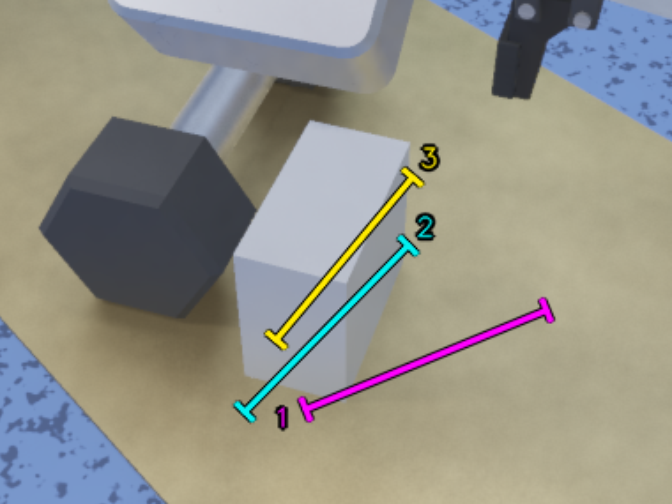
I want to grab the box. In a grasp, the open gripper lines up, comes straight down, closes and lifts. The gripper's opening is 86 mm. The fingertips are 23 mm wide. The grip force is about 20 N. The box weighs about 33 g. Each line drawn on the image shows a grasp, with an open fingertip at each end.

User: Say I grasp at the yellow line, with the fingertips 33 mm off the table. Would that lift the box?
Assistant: Yes.
